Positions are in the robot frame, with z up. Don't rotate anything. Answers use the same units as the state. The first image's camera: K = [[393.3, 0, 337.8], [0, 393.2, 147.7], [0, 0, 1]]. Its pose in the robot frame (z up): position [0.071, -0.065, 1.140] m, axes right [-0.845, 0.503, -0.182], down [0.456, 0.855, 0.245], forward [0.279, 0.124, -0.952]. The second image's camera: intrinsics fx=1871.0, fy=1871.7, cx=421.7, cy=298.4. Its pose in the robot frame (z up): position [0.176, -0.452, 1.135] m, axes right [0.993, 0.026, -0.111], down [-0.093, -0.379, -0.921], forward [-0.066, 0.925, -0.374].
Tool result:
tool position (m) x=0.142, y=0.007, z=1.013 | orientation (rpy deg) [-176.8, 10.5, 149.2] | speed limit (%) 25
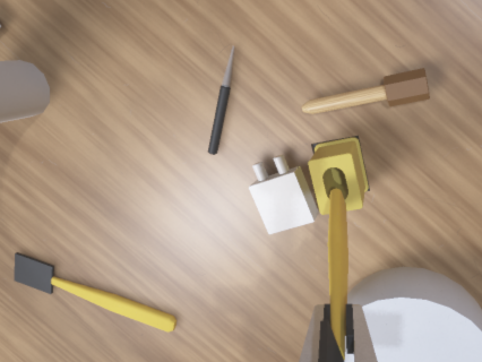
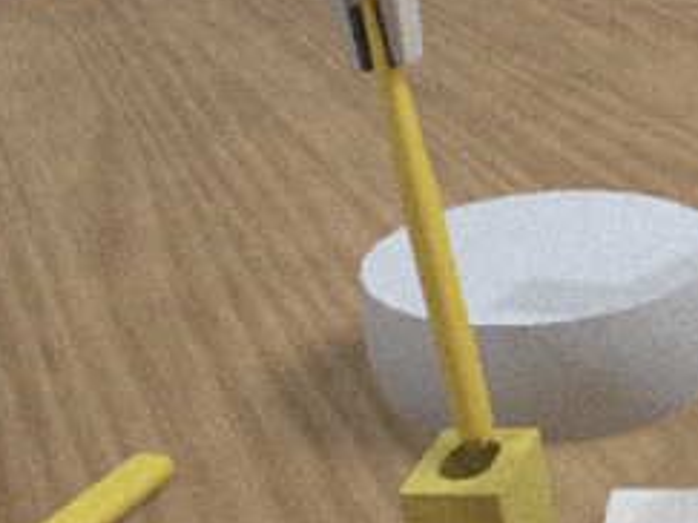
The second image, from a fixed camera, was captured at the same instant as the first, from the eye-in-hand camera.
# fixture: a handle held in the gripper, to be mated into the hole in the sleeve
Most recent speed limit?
25%
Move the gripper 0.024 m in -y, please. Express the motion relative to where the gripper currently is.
x=0.000, y=-0.024, z=0.000
